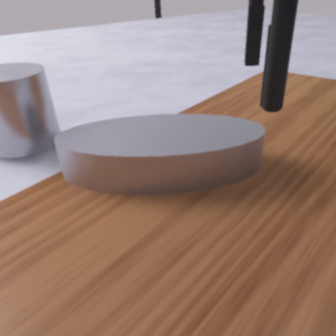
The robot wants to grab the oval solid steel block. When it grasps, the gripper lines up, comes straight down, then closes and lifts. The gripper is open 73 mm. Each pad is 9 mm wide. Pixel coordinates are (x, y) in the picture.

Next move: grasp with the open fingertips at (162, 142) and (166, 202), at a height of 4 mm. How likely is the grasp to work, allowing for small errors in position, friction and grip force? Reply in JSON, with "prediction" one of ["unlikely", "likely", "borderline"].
{"prediction": "borderline"}
